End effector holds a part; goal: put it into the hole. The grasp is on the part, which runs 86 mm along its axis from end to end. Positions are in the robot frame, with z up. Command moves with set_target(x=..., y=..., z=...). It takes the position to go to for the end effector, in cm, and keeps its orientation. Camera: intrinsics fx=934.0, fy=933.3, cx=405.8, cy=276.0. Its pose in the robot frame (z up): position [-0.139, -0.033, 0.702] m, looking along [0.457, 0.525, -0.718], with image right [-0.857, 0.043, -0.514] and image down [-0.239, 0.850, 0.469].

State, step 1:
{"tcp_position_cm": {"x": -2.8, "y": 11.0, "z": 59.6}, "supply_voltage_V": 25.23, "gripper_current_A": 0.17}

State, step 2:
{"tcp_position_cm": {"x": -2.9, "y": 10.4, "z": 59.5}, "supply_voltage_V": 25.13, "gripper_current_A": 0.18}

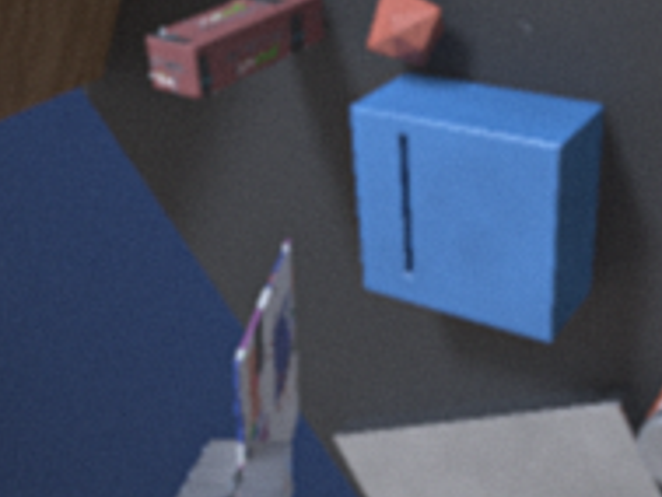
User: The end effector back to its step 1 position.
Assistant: set_target(x=-2.8, y=11.0, z=59.6)
